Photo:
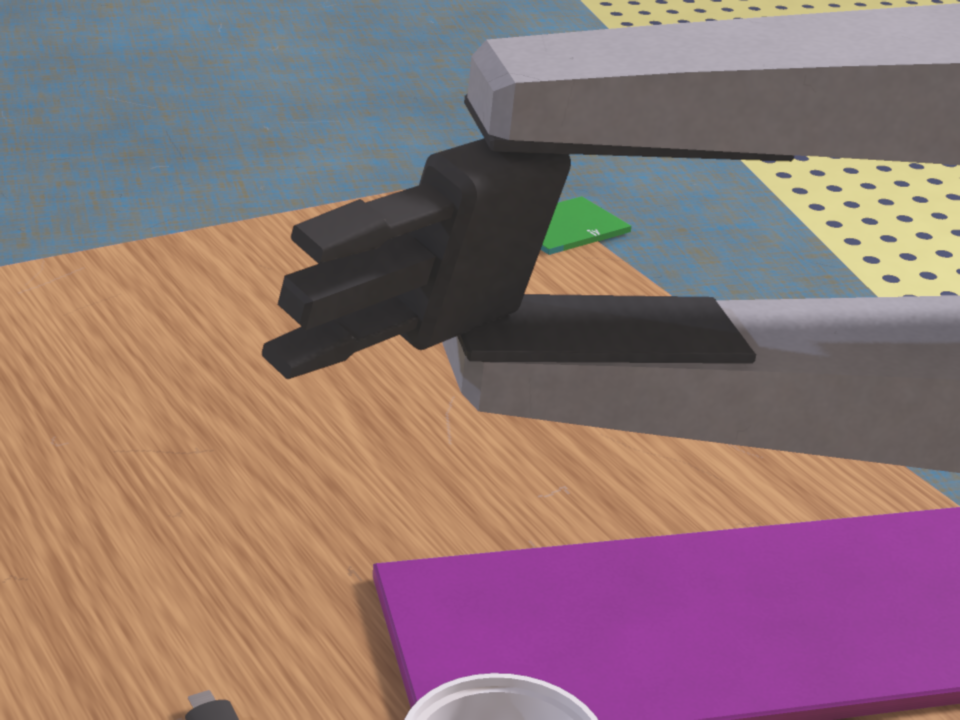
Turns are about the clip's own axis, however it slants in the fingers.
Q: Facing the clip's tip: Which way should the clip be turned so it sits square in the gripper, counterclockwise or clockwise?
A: counterclockwise

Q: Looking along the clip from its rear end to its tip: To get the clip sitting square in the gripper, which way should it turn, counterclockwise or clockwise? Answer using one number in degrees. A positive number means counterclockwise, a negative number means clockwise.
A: -16

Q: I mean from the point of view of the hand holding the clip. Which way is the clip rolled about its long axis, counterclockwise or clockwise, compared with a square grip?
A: counterclockwise

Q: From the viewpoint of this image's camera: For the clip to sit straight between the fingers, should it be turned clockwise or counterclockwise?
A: counterclockwise
